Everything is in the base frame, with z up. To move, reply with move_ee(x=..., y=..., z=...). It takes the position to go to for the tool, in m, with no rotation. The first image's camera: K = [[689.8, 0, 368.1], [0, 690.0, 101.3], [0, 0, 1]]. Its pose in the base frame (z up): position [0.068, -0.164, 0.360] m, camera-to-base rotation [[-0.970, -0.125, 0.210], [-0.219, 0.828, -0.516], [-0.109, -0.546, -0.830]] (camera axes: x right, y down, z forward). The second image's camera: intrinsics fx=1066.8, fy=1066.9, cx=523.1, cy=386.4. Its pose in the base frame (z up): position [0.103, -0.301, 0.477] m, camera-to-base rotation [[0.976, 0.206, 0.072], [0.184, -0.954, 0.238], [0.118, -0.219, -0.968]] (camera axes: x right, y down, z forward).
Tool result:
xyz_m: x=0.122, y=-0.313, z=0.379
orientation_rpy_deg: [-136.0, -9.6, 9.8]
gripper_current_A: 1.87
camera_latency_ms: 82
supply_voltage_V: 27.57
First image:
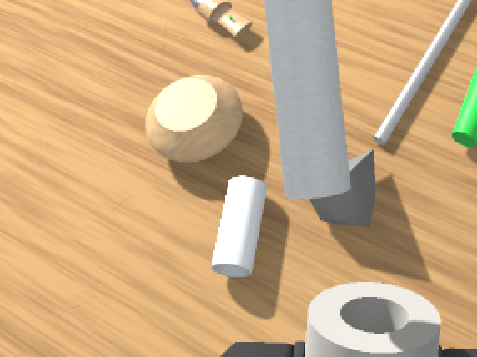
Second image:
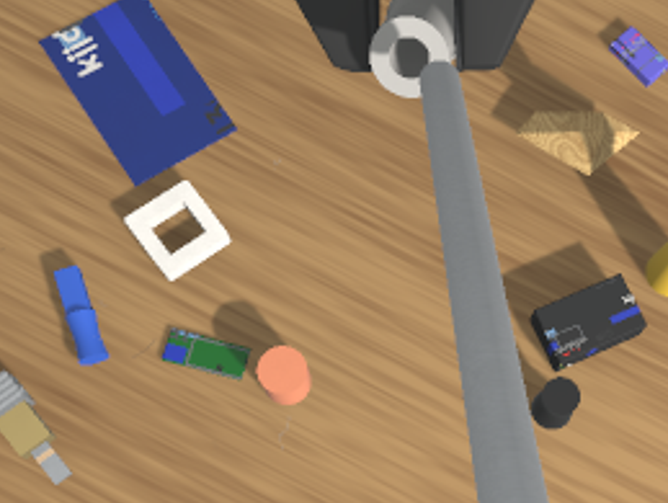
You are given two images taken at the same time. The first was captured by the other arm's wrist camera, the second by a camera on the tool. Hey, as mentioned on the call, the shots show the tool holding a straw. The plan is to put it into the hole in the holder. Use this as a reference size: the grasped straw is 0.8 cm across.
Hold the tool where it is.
move_ee(x=0.122, y=-0.313, z=0.379)
